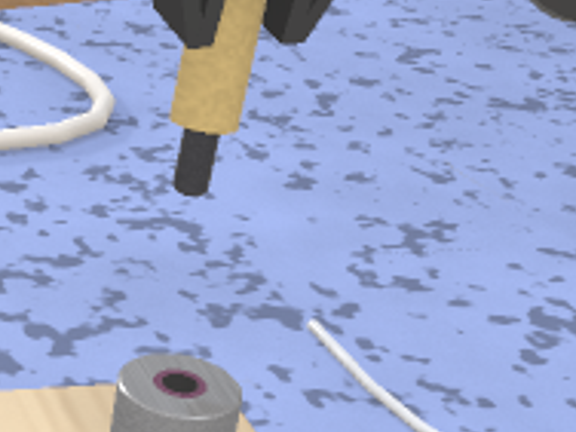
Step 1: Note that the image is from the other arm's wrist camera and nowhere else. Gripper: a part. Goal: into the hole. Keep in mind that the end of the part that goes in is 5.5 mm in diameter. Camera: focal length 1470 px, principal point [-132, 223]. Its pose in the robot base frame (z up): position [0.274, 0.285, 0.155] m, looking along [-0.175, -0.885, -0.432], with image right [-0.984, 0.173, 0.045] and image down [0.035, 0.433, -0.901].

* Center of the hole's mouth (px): [180, 383]
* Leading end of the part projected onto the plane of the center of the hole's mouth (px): [162, 365]
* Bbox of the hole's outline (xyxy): [161, 373, 198, 393]
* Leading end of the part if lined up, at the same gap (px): [208, 207]
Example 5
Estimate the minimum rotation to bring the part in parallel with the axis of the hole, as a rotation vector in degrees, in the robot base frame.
[-4, 5, 0]
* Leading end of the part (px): [189, 192]
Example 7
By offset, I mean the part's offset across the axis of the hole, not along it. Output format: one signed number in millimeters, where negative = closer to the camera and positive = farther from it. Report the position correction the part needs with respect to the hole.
-4.6
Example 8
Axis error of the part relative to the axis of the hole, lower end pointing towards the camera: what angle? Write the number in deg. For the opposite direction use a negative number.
6.2
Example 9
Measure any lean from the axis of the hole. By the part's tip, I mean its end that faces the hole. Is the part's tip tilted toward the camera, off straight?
Yes.
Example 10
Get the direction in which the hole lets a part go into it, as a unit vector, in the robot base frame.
[0.00, 0.00, -1.00]
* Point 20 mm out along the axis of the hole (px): [198, 271]
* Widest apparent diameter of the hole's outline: 38 px
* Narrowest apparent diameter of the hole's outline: 19 px
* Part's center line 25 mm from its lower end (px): [222, 31]
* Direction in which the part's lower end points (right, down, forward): [-0.12, 0.93, 0.34]
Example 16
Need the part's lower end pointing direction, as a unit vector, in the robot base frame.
[0.09, 0.08, -0.99]
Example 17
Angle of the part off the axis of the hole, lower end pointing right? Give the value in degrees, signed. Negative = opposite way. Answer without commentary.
-2.9
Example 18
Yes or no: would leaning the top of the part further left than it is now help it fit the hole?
yes
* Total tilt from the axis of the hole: 6.9 degrees
